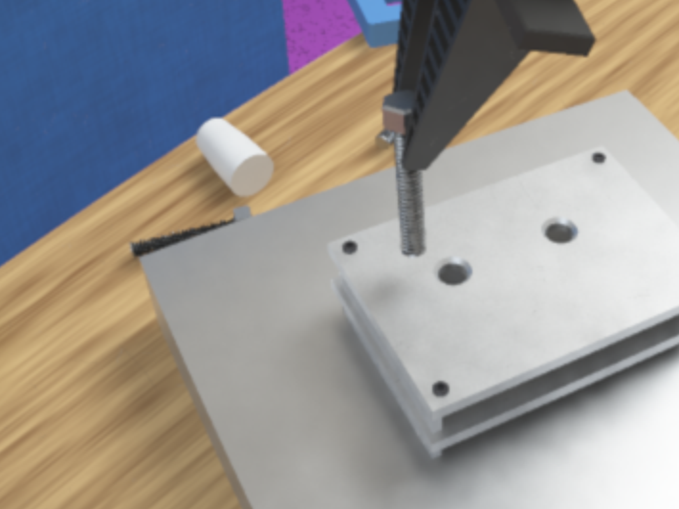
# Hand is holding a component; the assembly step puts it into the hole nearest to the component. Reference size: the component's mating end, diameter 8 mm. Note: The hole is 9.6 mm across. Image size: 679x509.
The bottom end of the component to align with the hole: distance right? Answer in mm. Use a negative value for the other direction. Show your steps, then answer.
Tip at (413, 250), hole at (452, 271)
Gap along the axis ≈ 11.4 mm
Pushed straight in, it lands at (413, 275)
Its miss has a component of 38.9 px left
Scale that way ≈ 3.15 px/mm
Offset = 38.9 / 3.15 = 12.3 mm
Answer: +12.3
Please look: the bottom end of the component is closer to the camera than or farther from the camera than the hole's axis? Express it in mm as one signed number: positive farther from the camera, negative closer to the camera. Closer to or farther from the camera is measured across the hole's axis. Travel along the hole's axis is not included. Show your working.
Tip at (413, 250), hole at (452, 271)
Gap along the axis ≈ 11.4 mm
Pushed straight in, it lands at (413, 275)
Its miss has a component of 4.8 px closer to the camera
Scale that way ≈ 2.34 px/mm
Offset = 4.8 / 2.34 = 2.1 mm
Answer: -2.1
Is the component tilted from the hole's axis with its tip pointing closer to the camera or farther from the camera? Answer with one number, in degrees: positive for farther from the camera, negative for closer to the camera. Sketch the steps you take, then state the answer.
Tip at (413, 250)
50 mm back along its center line: (405, 109)
If it were straight, that would be at (412, 126)
The difference has a component of 19.7 px farther from the camera
At about 2.28 px/mm, that's 19.7 / 2.28 = 8.6 mm
Its rear end leans asin(8.6 / 50) = 10° that way, so its tip points closer to the camera
Answer: -10
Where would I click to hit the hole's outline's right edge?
(467, 271)
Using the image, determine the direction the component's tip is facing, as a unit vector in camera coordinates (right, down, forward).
[0.05, 0.75, 0.66]
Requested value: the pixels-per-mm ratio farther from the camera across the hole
2.3
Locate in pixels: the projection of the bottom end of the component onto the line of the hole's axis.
(453, 246)
